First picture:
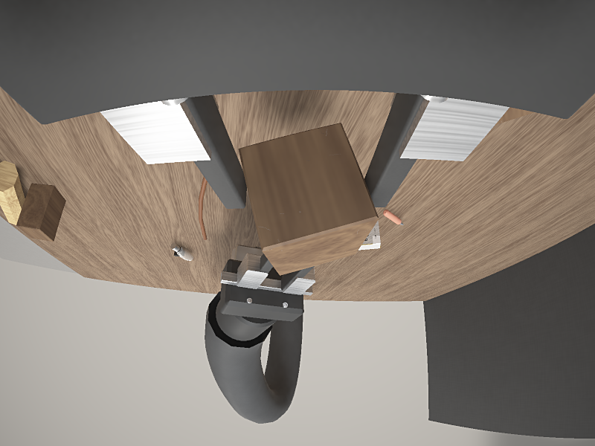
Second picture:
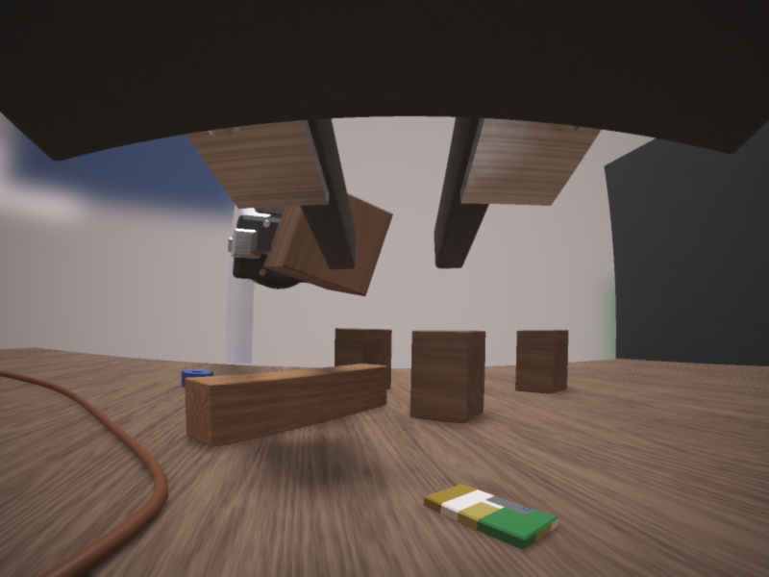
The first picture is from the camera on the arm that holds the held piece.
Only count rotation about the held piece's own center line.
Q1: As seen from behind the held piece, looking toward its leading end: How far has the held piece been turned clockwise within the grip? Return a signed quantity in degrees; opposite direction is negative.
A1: -15

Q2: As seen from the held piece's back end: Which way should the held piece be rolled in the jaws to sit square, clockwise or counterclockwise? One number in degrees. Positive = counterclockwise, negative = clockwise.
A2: -15

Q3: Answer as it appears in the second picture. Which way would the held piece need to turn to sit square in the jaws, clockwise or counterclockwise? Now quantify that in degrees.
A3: 15° counterclockwise
